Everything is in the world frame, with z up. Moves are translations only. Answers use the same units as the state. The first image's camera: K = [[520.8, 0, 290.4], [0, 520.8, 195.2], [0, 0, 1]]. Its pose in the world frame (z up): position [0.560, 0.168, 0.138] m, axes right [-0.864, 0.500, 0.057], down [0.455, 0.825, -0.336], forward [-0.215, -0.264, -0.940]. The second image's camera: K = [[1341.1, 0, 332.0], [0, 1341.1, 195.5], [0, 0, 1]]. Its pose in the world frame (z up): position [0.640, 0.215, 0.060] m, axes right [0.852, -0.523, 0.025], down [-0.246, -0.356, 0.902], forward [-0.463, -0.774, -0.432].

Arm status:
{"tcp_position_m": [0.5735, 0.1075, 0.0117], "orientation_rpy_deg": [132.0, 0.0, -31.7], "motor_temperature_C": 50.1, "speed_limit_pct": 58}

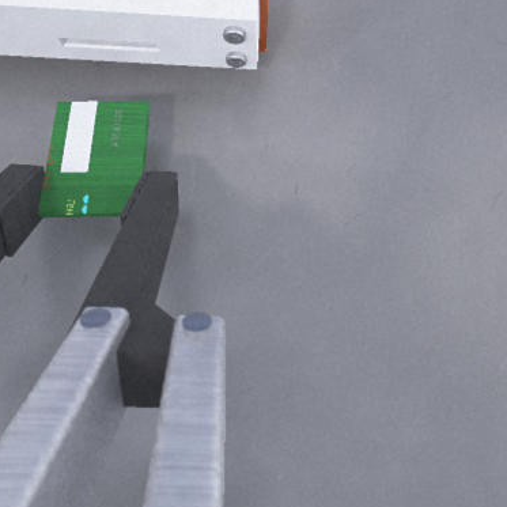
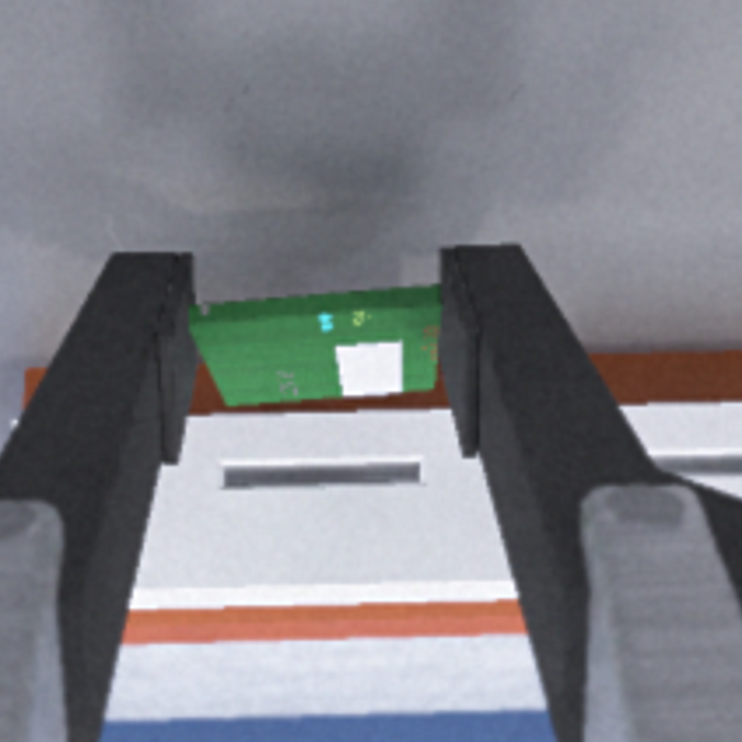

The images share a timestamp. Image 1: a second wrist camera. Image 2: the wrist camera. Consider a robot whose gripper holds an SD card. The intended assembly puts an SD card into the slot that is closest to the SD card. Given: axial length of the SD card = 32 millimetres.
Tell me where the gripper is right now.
[0.5735, 0.1075, 0.0117]
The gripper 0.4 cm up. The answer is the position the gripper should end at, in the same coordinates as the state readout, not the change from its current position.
[0.5735, 0.1075, 0.0157]
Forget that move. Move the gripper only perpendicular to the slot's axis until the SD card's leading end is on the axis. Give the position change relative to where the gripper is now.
[-0.0010, 0.0006, 0.0063]
